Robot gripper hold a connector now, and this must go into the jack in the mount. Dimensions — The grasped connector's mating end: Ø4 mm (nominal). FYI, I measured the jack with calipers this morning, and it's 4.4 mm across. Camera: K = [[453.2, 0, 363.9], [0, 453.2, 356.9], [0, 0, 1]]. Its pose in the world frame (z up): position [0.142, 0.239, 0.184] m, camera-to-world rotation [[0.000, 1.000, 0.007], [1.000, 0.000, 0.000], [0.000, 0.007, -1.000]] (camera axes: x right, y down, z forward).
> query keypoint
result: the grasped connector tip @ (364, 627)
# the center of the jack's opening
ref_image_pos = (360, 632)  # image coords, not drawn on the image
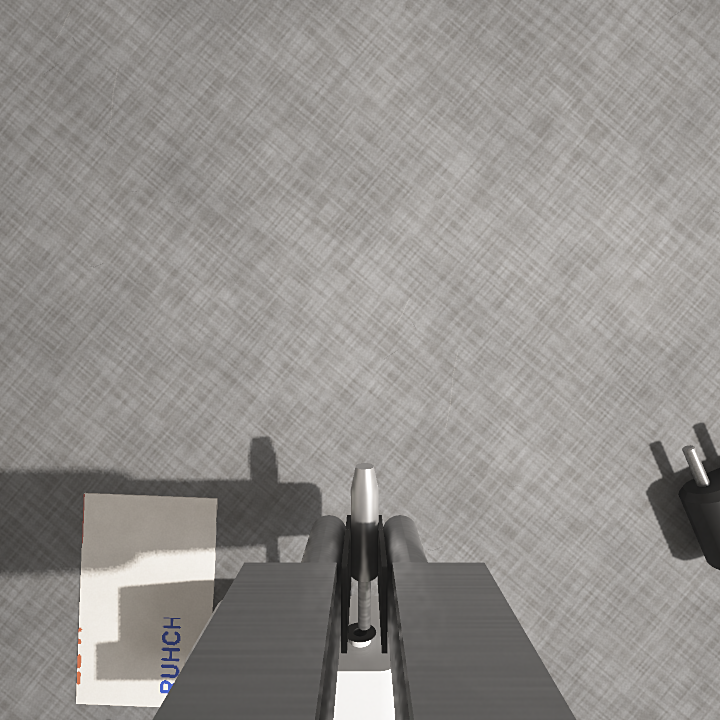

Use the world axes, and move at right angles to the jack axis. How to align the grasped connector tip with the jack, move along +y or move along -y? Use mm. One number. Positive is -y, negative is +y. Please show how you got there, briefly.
Move right ≈ -1.3 mm, along [0.00, 1.00, 0.00]
Move to the far side ≈ 1.7 mm, along [0.00, 0.00, -1.00]
y: -1.3 × 1.0 + 1.7 × 0.0 = -1.3 mm
Final answer: 1.3
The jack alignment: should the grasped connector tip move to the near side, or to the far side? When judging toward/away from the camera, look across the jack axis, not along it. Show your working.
Leading end at (364, 627), jack at (360, 632)
Gap along the axis ≈ 2.6 mm
Pushed straight in, it lands at (364, 635)
Its miss has a component of 3.3 px to the near side
Scale that way ≈ 1.97 px/mm
Offset = 3.3 / 1.97 = 1.7 mm
Final answer: Far side
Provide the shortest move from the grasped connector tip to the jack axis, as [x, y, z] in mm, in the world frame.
[0.0, -1.3, -1.7]
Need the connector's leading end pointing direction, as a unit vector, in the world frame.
[0.99, 0.00, -0.12]
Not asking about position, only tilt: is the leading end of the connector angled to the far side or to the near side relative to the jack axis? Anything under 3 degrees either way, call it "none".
Far side
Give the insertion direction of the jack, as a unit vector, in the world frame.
[1.00, 0.00, 0.00]
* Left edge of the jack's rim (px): (353, 632)
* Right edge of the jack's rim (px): (367, 632)
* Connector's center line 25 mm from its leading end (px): (364, 552)
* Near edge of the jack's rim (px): (360, 636)
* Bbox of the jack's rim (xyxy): [353, 628, 367, 636]
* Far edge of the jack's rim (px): (360, 627)
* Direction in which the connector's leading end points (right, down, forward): [0.00, 0.99, 0.13]
